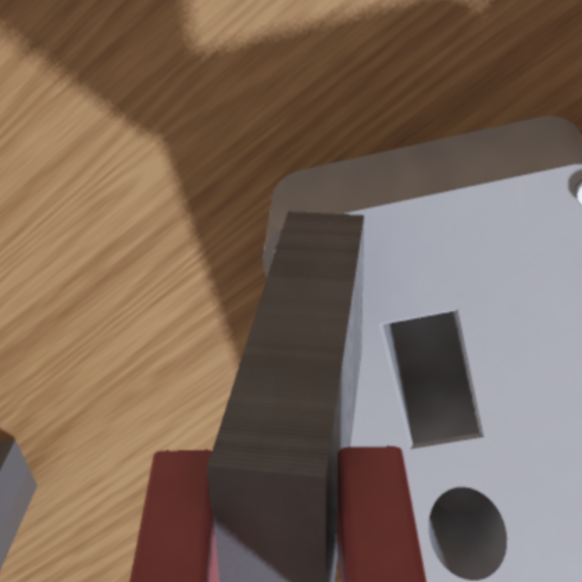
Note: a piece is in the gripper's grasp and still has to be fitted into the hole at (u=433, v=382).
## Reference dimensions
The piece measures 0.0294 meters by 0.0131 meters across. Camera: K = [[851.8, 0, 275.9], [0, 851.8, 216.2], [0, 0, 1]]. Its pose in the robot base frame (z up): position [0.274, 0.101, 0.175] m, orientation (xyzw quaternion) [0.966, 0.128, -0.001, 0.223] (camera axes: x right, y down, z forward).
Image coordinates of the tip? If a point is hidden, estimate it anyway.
(326, 285)
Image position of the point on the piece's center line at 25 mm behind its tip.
(308, 374)
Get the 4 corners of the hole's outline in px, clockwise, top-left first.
(382, 326), (454, 312), (480, 435), (412, 446)
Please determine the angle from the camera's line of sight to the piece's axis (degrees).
33.4
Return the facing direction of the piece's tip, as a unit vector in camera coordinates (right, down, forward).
[0.16, -0.47, 0.87]
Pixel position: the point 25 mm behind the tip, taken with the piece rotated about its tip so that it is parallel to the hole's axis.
(325, 368)
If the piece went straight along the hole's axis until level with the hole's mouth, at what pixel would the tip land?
(326, 263)
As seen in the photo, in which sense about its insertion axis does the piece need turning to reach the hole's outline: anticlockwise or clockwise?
anticlockwise
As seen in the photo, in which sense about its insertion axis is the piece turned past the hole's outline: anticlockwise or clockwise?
clockwise
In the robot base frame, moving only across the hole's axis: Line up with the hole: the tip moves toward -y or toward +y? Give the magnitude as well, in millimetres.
20.0 mm -y
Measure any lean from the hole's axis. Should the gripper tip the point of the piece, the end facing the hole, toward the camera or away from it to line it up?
Away from it
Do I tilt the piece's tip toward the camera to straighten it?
No.
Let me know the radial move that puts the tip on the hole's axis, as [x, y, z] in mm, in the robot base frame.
[27.7, -20.0, 0.0]
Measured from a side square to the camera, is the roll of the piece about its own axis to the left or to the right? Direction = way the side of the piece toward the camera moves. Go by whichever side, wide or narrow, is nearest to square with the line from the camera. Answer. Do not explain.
left
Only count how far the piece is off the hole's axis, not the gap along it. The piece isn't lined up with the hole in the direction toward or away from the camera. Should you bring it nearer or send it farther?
Farther
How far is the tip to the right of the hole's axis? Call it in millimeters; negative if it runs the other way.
-18.2
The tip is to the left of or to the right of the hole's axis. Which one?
left
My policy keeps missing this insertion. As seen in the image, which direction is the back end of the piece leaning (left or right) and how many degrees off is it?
Left, 6.1 degrees
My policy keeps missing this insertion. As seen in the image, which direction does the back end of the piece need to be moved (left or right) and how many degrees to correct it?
Right, 6.1 degrees
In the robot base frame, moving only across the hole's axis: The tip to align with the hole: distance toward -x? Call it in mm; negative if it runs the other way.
-27.7
